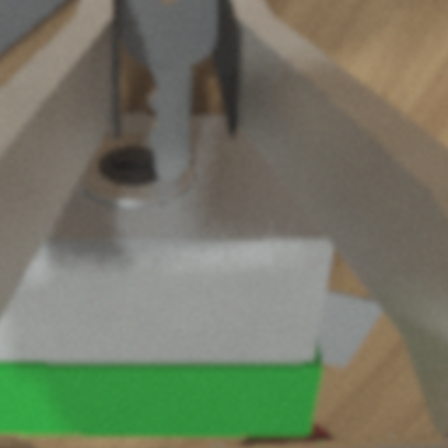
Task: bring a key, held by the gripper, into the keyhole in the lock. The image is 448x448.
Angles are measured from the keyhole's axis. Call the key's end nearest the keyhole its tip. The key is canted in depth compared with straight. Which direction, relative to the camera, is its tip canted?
Toward the camera
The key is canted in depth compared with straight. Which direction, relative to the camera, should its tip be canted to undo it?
Away from the camera
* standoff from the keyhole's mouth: 0.2 mm
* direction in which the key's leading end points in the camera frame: [-0.02, 0.89, 0.45]
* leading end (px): (166, 177)
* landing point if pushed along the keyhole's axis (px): (166, 178)
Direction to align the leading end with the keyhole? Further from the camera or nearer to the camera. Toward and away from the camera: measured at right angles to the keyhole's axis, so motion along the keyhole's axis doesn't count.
further
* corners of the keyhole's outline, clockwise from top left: (110, 161), (155, 162), (155, 169), (110, 169)
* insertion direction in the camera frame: [-0.03, 0.85, 0.52]
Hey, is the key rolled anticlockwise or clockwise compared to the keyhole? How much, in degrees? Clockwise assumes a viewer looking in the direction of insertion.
Unclear from this view: probably between 3° clockwise and 31° anticlockwise. A closer look or another angle would help.
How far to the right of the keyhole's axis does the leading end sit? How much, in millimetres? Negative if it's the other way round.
7.0
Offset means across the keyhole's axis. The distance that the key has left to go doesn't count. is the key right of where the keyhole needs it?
yes
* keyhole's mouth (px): (132, 165)
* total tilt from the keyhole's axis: 5°
